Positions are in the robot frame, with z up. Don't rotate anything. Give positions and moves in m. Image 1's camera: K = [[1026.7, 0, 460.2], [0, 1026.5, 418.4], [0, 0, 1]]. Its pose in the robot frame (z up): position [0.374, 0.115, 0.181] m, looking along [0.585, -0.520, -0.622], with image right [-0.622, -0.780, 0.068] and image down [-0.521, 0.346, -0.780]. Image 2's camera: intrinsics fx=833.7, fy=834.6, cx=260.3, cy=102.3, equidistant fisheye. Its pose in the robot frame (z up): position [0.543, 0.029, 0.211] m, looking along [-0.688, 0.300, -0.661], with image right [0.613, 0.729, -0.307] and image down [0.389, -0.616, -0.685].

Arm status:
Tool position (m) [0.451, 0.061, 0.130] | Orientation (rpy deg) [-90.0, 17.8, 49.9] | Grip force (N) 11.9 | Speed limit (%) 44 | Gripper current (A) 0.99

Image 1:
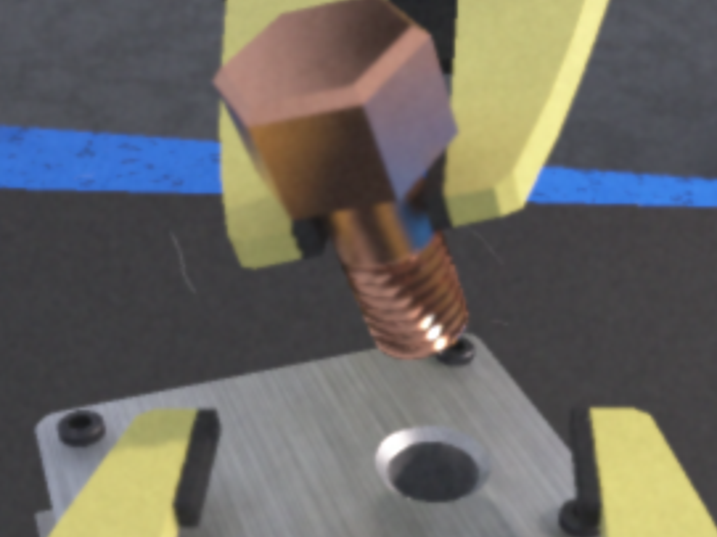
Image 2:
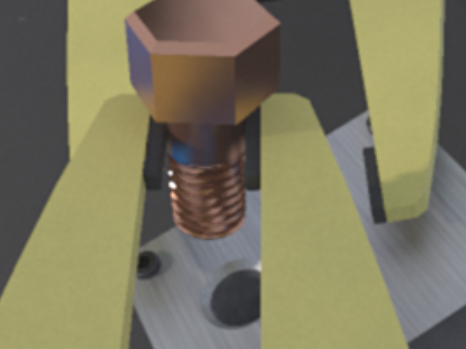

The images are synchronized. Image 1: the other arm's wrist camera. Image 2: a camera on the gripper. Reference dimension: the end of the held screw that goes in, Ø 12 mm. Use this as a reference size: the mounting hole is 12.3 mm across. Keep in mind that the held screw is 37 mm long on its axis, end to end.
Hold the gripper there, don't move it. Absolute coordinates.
[0.451, 0.061, 0.130]
